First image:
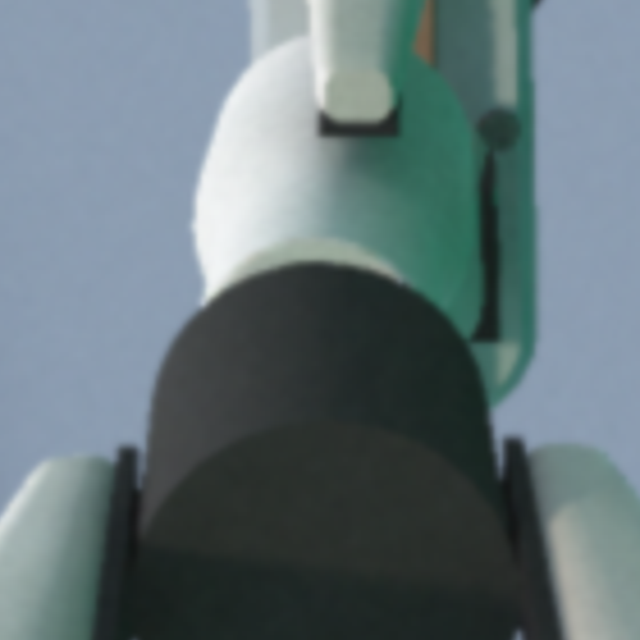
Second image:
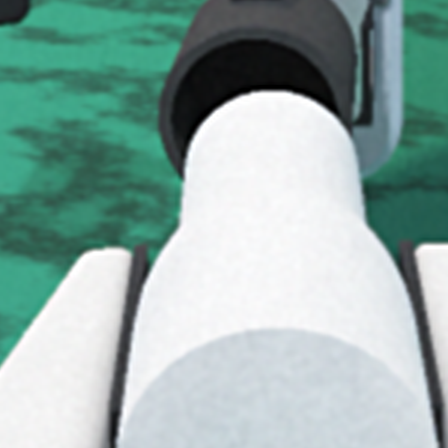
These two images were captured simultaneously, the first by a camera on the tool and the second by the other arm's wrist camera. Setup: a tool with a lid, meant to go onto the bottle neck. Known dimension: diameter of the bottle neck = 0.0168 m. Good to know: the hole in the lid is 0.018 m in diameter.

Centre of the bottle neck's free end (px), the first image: (315, 358)
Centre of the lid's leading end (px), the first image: (319, 420)
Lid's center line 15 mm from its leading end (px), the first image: (322, 526)
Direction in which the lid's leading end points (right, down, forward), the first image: [0.02, -0.20, 0.98]
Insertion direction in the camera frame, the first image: [0.07, -0.13, 0.99]
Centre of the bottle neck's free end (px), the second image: (272, 173)
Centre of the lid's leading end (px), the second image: (254, 120)
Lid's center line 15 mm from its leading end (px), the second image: (264, 81)
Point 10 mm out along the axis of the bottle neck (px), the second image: (271, 137)
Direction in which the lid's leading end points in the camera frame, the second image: [-0.08, 0.17, -0.98]
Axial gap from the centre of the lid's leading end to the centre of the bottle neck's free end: 17.8 mm
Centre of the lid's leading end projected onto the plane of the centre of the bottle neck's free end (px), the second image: (254, 183)
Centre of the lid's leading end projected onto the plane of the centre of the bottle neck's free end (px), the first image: (330, 333)
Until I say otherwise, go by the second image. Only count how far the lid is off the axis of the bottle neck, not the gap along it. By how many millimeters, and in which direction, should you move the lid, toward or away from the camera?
1.0 mm toward the camera
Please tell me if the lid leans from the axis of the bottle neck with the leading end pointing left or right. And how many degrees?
4° left
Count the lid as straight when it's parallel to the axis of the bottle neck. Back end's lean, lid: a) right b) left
a
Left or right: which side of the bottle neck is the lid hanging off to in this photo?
left
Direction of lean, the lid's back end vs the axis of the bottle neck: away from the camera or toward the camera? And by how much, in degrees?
3° away
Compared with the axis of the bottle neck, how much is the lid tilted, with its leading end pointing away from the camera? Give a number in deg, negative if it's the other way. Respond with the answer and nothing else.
-3
